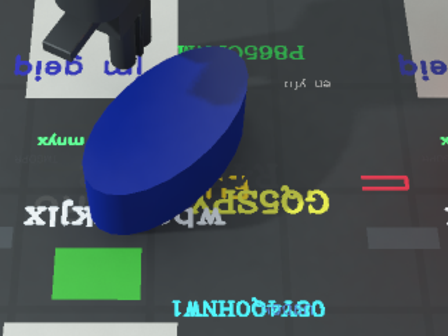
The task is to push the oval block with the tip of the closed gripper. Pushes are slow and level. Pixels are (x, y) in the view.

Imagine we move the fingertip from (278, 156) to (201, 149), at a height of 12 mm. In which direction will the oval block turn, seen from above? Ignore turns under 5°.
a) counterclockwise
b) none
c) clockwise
b

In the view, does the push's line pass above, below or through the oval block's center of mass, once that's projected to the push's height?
Through it
